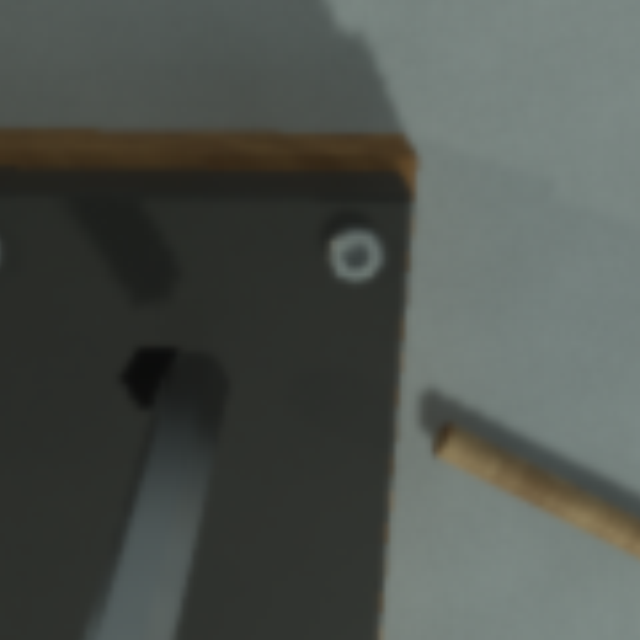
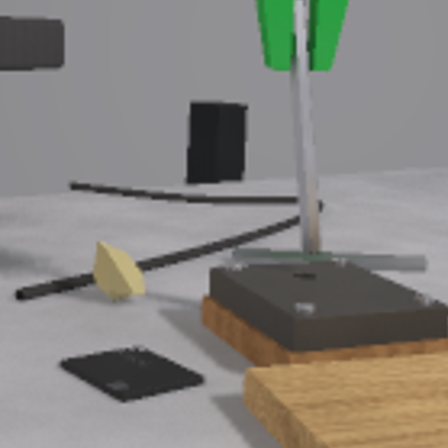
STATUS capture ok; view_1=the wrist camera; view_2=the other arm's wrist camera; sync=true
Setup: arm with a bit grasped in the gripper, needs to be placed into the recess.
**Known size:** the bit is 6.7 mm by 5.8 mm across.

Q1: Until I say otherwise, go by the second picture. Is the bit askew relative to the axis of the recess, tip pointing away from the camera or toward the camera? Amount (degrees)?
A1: away, 6°
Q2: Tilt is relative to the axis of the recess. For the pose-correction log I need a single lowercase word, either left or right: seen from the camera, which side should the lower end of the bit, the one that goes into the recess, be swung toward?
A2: left
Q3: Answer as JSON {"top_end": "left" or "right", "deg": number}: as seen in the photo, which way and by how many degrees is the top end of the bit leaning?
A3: {"top_end": "left", "deg": 7}
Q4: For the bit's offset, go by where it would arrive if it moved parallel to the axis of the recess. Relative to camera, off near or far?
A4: Far
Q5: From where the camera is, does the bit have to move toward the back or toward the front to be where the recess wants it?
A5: front
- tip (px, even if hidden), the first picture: (196, 378)
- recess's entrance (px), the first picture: (157, 377)
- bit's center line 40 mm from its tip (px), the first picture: (145, 572)
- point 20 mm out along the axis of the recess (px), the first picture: (164, 456)
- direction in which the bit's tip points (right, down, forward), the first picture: [0.11, -0.47, 0.87]
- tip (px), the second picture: (312, 251)
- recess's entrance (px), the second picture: (304, 275)
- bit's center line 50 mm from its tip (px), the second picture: (300, 93)
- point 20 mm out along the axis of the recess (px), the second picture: (307, 211)
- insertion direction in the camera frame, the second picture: [-0.05, 1.00, -0.02]
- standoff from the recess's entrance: 7 mm
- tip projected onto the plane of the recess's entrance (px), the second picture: (310, 273)
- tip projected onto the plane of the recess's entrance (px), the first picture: (193, 354)
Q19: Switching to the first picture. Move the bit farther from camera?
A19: Yes
